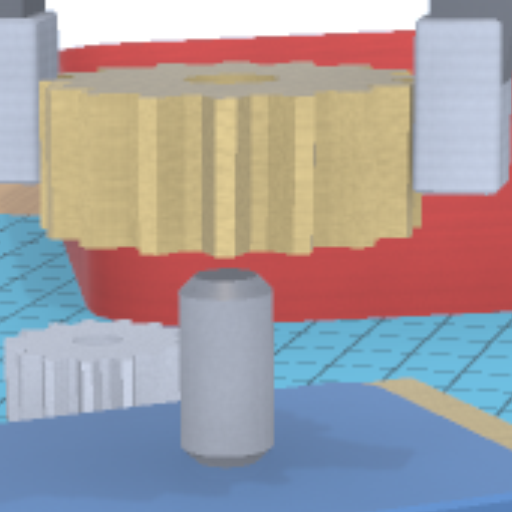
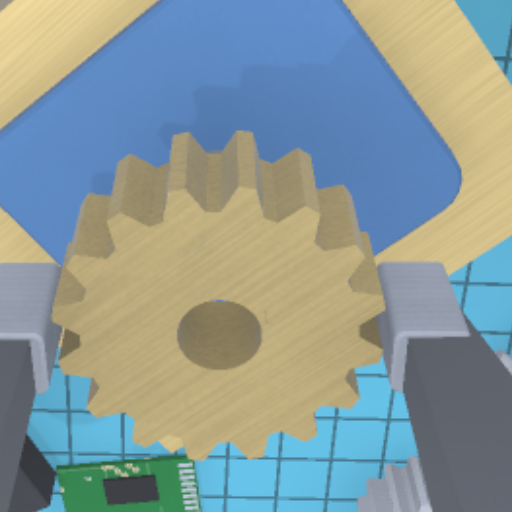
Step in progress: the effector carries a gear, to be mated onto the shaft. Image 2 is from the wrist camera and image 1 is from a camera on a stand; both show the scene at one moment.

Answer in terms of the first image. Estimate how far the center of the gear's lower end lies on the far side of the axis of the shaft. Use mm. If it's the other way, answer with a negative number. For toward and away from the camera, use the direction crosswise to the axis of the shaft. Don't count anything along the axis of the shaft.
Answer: 3

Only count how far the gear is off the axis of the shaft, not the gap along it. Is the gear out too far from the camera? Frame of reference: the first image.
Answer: Yes

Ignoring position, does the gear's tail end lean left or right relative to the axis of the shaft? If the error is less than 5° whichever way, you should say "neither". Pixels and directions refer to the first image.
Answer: neither

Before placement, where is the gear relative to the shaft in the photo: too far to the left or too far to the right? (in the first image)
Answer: It's too far to the right.

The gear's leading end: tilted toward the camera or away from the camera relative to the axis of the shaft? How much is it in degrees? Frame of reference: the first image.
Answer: toward, 2°

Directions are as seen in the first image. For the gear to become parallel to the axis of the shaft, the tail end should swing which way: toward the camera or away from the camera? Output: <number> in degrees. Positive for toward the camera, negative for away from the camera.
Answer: 2
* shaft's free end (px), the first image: (225, 274)
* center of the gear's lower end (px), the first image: (230, 226)
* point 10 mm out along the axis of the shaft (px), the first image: (224, 196)
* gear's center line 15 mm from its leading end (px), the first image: (231, 106)
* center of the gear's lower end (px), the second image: (219, 269)
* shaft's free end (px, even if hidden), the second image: (218, 237)
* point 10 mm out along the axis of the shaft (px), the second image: (219, 267)
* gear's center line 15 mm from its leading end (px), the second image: (219, 322)
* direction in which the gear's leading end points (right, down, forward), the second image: [-0.02, -0.55, 0.84]
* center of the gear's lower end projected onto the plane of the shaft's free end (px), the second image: (219, 253)
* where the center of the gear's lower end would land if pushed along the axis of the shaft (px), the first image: (230, 270)
